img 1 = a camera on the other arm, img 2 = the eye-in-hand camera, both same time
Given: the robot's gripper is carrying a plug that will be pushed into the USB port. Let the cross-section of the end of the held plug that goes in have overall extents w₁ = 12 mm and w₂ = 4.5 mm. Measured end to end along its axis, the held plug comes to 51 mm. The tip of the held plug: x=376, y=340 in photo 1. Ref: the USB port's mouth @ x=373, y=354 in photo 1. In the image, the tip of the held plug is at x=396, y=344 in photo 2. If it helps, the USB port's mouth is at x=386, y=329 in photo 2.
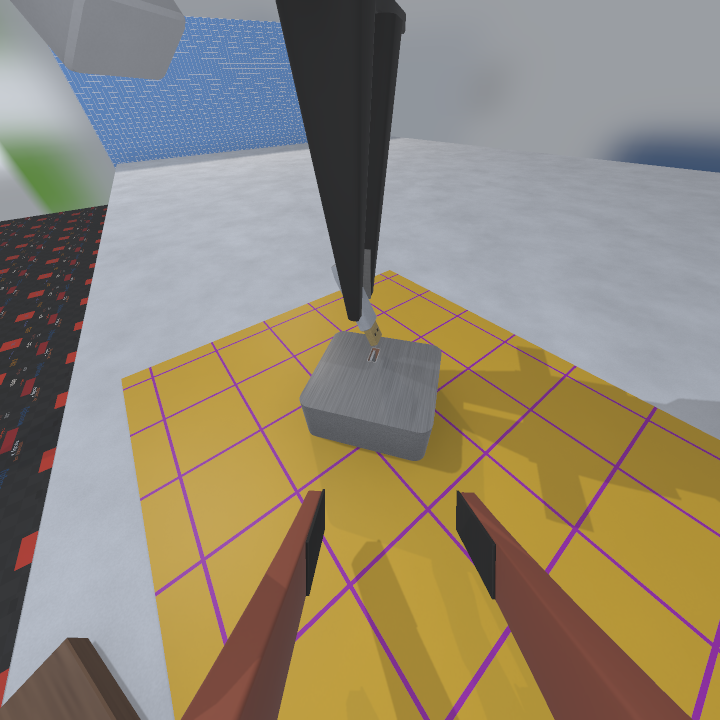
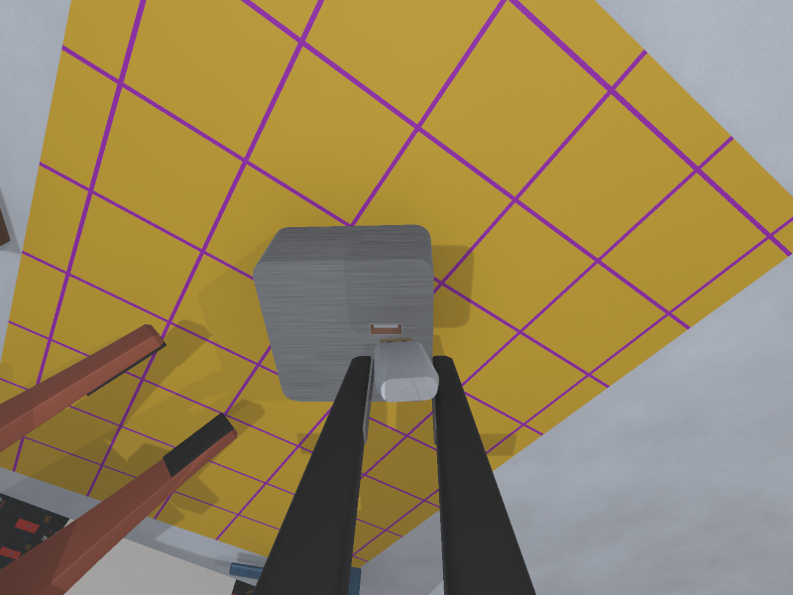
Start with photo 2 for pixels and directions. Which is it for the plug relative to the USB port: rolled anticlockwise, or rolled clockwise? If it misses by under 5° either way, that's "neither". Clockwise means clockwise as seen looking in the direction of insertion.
neither
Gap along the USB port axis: 8 mm
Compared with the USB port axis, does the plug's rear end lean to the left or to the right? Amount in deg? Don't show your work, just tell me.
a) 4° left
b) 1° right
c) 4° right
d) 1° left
c
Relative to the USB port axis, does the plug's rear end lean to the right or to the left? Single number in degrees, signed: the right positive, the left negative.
+4
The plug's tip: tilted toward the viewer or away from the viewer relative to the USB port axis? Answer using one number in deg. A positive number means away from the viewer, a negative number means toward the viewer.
+27
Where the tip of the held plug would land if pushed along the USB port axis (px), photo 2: x=397, y=330
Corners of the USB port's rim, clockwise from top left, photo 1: x=372, y=347, x=380, y=349, x=375, y=362, x=367, y=360
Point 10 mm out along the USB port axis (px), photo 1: x=373, y=342
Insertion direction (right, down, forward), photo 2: [0.03, -0.55, 0.83]
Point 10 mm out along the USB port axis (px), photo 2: x=384, y=345
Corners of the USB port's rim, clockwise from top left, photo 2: x=369, y=324, x=401, y=324, x=401, y=334, x=370, y=334
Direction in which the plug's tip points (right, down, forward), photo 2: [-0.07, -0.12, 0.99]
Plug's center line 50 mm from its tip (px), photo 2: x=408, y=388
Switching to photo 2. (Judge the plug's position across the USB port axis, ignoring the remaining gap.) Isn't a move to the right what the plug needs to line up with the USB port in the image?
No
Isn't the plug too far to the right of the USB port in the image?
Yes
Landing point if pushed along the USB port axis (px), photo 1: x=376, y=350
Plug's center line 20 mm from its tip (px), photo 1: x=363, y=312
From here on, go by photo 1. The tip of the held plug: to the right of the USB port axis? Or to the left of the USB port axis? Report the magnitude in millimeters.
Right, 2 mm
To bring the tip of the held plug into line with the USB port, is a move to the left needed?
Yes
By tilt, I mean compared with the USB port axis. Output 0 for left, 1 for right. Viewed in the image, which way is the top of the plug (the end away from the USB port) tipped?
0
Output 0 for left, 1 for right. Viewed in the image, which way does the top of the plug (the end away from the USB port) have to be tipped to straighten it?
1
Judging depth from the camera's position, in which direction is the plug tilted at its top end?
Away from the camera's position
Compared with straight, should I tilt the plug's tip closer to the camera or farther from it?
Farther from the camera.
